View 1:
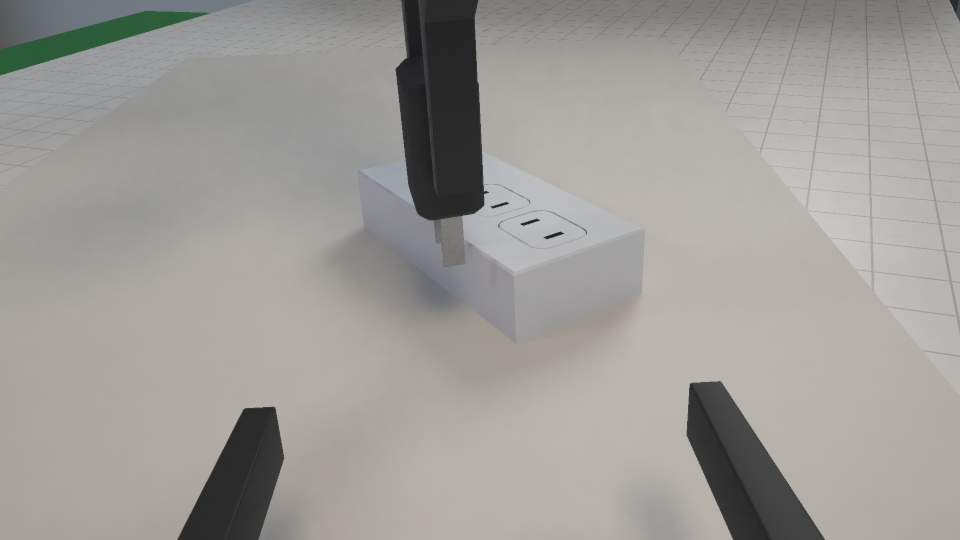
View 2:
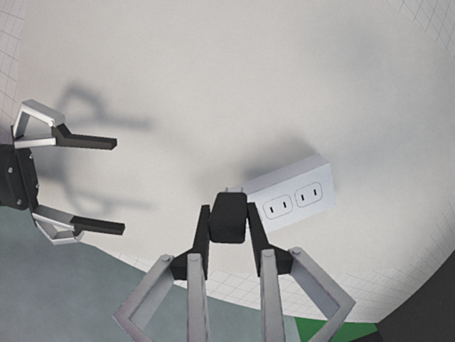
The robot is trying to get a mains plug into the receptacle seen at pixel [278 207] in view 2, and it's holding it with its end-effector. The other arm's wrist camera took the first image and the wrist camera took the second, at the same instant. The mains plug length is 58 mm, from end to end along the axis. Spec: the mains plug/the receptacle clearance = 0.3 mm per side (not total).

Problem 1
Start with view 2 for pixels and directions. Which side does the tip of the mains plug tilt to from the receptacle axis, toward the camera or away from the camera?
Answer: Away
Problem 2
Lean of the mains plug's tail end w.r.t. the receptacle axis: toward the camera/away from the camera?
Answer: Toward
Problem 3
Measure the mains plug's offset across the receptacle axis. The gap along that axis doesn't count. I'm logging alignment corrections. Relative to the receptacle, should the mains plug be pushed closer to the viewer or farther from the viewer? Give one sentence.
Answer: It should be pushed farther from the viewer.
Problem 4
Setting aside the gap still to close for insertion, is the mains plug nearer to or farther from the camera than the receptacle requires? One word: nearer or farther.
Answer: nearer
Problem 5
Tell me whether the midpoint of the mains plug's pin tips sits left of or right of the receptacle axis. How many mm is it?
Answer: Left, 32 mm
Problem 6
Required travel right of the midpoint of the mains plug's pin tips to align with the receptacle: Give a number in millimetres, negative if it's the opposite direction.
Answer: 32
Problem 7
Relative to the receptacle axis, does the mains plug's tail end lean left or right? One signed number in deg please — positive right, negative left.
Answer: -8
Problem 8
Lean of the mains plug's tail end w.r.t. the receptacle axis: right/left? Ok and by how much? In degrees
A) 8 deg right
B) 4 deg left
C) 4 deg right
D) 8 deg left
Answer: D
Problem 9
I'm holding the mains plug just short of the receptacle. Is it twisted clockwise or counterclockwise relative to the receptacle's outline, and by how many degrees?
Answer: Clockwise, 20 degrees.
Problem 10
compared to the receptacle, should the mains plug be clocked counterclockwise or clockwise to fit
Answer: counterclockwise
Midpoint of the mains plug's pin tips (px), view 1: (450, 252)
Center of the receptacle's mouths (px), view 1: (489, 199)
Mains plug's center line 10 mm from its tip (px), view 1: (448, 224)
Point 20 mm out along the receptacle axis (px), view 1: (487, 144)
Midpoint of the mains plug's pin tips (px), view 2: (234, 190)
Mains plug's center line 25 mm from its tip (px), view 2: (231, 206)
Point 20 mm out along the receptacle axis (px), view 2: (283, 220)
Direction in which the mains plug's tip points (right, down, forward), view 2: [0.12, -0.38, 0.92]
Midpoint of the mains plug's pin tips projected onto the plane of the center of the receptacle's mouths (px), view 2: (234, 189)
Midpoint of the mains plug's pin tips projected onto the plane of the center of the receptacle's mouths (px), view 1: (450, 256)
